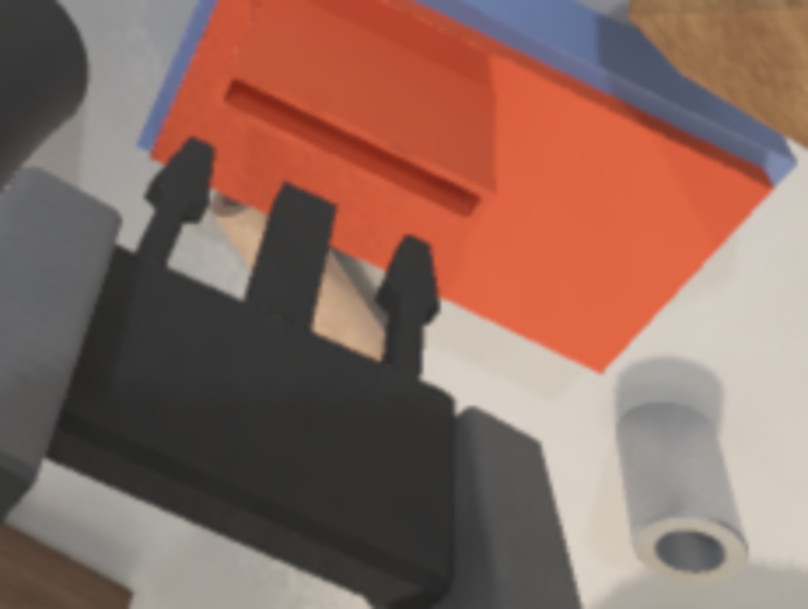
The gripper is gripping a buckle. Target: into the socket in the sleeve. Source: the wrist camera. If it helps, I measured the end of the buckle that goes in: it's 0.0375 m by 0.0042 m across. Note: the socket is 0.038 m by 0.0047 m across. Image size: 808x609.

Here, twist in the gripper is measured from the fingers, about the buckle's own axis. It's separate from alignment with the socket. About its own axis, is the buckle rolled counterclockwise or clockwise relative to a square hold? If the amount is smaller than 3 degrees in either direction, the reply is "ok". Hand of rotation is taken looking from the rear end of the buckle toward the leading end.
Counterclockwise
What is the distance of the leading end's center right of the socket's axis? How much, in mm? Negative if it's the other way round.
-4
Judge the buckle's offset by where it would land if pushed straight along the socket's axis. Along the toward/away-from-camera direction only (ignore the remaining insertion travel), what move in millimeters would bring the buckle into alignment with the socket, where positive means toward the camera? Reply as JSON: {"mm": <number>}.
{"mm": 1}
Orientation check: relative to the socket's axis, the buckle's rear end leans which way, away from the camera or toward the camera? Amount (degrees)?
3 degrees away
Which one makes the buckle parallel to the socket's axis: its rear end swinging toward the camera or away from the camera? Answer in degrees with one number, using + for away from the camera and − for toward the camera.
-3
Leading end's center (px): [305, 200]
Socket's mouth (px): [351, 148]
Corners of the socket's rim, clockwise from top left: [233, 76], [483, 197], [467, 219], [221, 101]
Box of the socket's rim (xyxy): [221, 76, 483, 219]
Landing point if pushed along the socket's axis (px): [321, 146]
